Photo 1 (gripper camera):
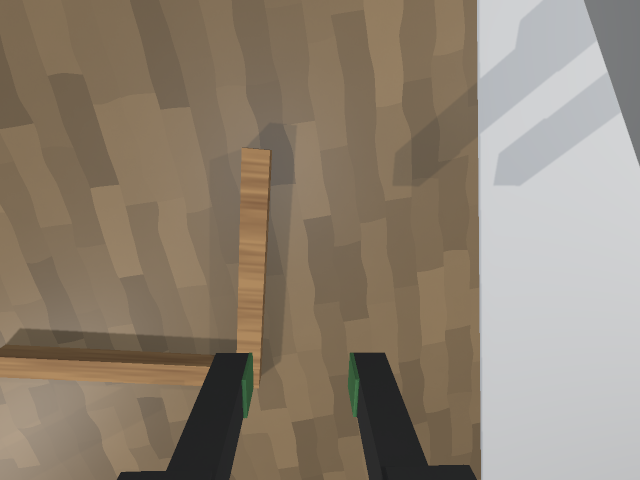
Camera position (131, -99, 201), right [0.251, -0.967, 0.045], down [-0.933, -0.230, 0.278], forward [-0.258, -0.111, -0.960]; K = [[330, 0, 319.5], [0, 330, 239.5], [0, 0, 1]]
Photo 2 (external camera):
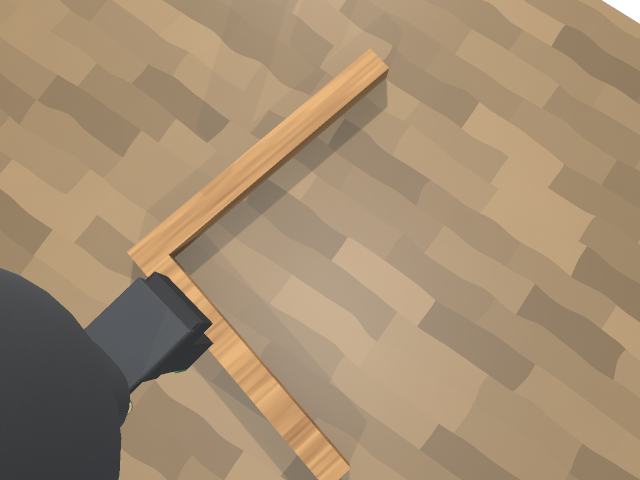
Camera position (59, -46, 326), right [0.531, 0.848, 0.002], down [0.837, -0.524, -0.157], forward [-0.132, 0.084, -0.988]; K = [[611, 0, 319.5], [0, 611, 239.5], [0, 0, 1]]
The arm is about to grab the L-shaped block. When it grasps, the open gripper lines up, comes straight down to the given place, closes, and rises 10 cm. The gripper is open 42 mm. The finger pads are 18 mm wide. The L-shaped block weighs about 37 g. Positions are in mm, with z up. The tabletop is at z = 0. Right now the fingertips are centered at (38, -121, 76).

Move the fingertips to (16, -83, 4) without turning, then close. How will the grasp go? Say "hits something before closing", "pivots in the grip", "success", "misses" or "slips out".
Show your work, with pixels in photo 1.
Open fingertips: (206, 314) and (270, 314)
Their height above the table: 4 mm
Way in: clear.
The fingers overlap it by 9 mm from their tips.
Width at the pads: 16 mm
Once gripped, the pads press on it head-on.
Weight: about 37 g
Center of mass: (185, 322), 42 mm horizontally from the middle of where it's gripped
The pads can hold that.
Answer: success

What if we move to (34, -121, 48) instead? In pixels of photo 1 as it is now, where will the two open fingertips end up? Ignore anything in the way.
(259, 340) and (339, 340)

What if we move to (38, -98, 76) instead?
(201, 360) and (298, 359)

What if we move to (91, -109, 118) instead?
(228, 302) and (380, 303)

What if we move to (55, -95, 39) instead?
(221, 287) and (301, 288)

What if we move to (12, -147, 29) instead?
(299, 362) and (368, 361)

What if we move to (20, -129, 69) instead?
(265, 394) and (353, 393)

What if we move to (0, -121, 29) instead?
(253, 371) and (322, 370)
